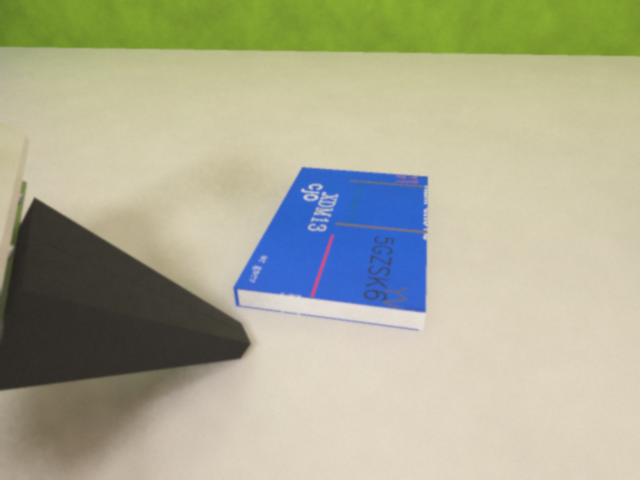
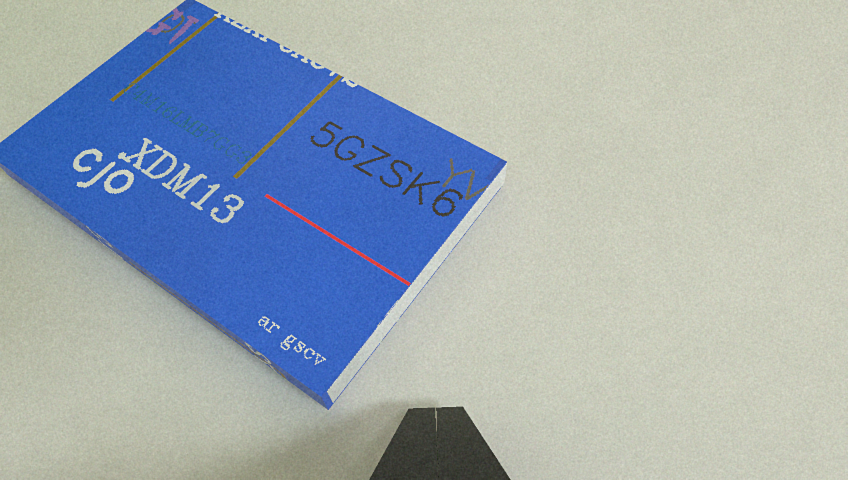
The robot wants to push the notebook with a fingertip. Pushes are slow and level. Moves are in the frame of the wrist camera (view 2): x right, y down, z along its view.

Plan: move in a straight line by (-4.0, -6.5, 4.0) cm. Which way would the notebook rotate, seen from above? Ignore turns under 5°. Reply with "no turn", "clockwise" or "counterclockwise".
counterclockwise
